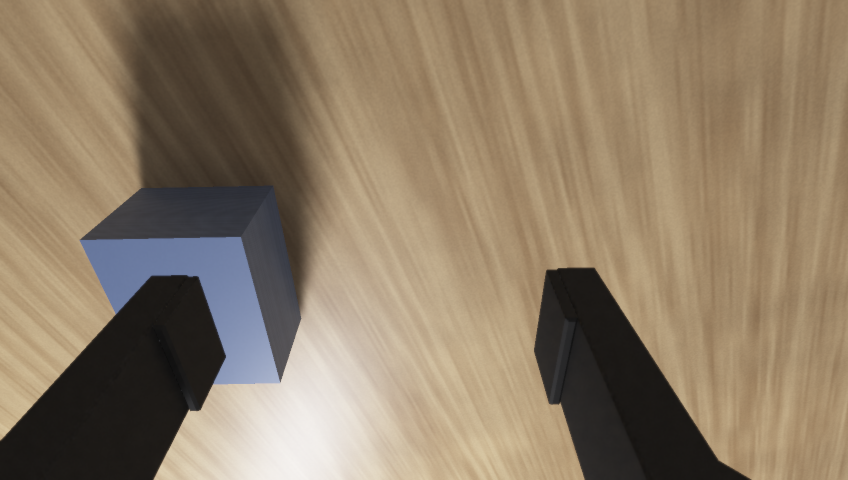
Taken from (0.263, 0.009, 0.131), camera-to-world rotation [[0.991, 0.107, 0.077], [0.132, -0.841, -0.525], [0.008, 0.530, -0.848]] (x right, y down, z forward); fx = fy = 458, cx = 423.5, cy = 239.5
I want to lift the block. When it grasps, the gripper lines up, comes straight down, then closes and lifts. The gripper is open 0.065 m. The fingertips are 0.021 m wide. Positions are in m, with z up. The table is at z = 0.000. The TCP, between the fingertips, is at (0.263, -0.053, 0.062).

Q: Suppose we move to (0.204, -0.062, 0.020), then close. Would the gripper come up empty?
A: No.

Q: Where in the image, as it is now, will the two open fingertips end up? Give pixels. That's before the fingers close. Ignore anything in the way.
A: (59, 220) and (293, 215)

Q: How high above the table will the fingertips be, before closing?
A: 0.020 m

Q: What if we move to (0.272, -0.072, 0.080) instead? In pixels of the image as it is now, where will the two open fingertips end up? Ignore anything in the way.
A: (236, 464) and (578, 457)

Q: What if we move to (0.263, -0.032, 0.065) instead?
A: (194, 239) and (574, 231)

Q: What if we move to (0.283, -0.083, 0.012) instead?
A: (345, 289) and (542, 286)
